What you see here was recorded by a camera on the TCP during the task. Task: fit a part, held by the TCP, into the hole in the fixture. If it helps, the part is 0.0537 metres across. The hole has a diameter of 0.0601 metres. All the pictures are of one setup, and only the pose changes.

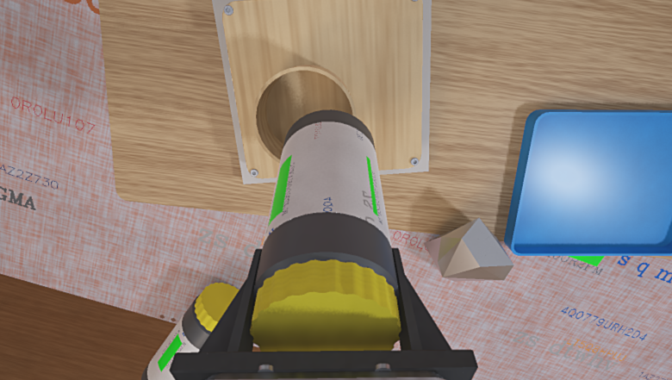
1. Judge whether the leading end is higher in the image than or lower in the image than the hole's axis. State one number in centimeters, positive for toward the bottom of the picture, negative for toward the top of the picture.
1.43
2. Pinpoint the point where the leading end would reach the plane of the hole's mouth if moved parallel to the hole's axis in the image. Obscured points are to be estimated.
[329, 143]
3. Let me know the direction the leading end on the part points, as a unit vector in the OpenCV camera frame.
[-0.01, -0.62, 0.78]

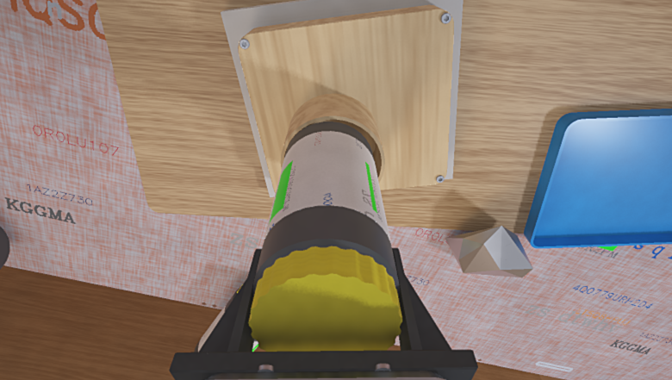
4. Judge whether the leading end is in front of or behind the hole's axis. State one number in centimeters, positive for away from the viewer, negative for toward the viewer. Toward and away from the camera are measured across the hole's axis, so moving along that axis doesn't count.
-0.29
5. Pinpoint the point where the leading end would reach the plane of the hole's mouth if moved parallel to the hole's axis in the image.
[329, 161]
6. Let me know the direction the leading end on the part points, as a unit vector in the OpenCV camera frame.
[-0.01, -0.53, 0.85]

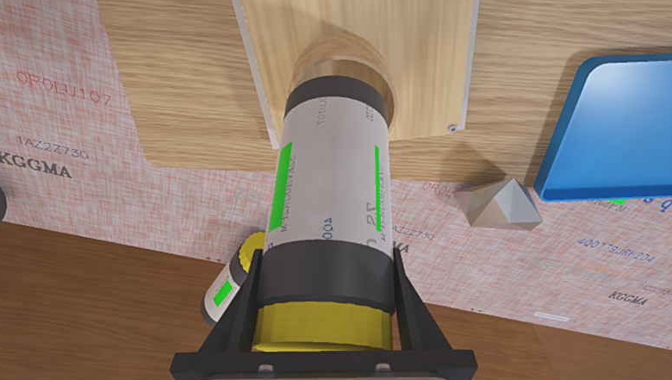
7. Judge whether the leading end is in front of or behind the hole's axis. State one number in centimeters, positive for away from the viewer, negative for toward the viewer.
-0.69
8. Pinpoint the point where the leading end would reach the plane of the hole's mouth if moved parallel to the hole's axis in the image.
[336, 100]
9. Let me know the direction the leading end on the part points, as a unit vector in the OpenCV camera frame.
[0.04, -0.86, 0.51]

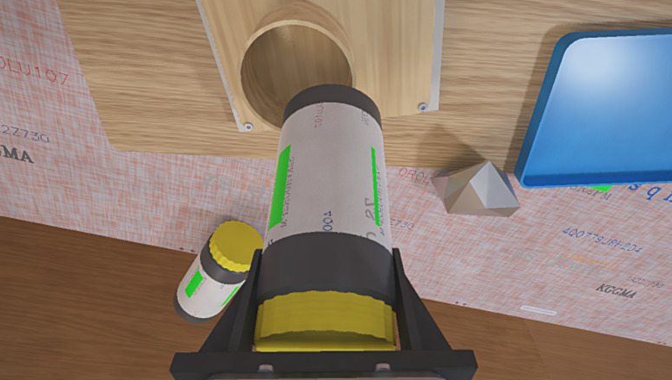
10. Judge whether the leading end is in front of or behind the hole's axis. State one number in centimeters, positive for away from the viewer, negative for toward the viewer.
1.56
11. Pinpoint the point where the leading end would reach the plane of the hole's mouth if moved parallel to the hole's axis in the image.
[332, 113]
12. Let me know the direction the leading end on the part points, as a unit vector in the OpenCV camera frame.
[0.01, -0.80, 0.59]

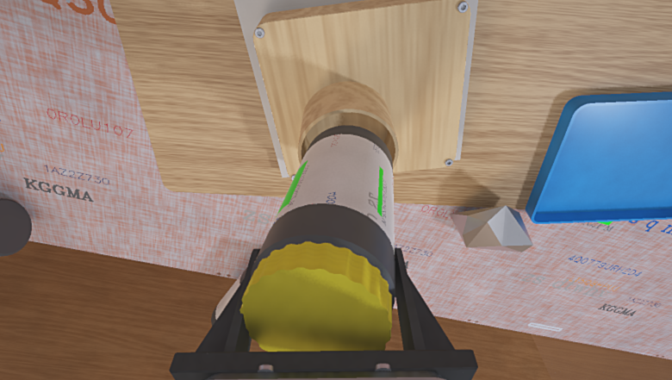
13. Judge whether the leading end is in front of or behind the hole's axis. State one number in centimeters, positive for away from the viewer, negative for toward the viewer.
0.00
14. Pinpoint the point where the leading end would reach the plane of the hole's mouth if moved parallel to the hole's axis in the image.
[348, 154]
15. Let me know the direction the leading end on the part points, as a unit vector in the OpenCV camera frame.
[0.12, -0.50, 0.86]
